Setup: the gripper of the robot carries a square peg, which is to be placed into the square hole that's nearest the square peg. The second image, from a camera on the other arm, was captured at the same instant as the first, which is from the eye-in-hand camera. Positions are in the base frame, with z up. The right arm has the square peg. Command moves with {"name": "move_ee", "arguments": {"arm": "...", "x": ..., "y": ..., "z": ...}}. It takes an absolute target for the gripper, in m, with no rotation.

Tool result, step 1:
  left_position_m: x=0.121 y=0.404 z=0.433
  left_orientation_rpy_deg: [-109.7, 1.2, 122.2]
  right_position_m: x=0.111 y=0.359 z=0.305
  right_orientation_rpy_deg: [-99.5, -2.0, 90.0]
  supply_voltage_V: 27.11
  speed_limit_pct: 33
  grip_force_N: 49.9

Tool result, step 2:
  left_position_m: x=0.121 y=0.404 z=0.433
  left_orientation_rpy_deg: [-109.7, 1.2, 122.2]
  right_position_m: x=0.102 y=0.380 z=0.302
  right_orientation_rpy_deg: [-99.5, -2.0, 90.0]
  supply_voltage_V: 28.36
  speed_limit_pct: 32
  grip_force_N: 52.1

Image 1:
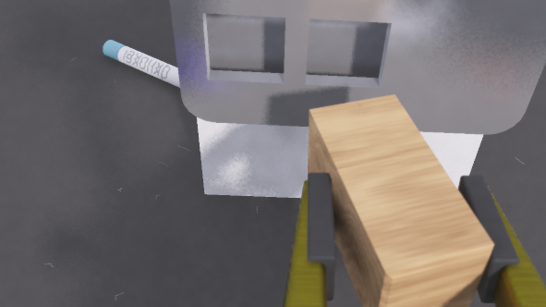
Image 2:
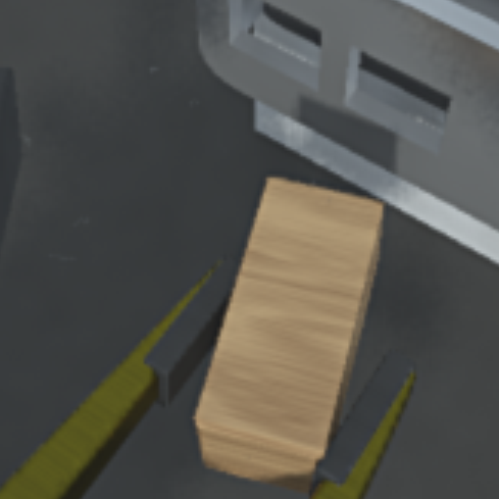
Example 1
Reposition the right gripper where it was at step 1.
{"name": "move_ee", "arguments": {"arm": "right", "x": 0.111, "y": 0.359, "z": 0.305}}
